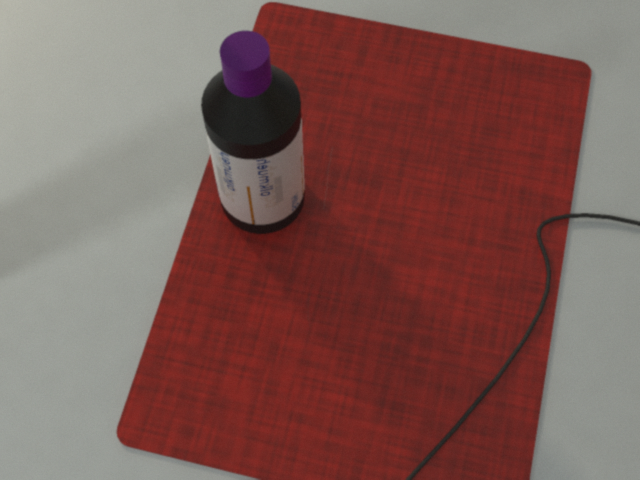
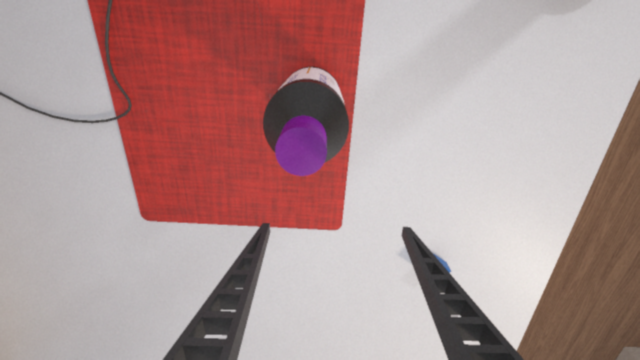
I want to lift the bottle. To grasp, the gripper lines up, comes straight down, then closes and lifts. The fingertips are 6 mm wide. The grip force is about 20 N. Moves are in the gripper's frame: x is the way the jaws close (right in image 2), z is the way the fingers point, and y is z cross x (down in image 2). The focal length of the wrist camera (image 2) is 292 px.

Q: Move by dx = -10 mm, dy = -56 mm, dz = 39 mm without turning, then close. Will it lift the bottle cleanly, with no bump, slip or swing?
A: No

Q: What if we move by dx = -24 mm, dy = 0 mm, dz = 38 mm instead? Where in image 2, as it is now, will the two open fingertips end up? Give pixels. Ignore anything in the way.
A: [243, 193] and [352, 196]

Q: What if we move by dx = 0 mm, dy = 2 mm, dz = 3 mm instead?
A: [271, 228] and [400, 231]
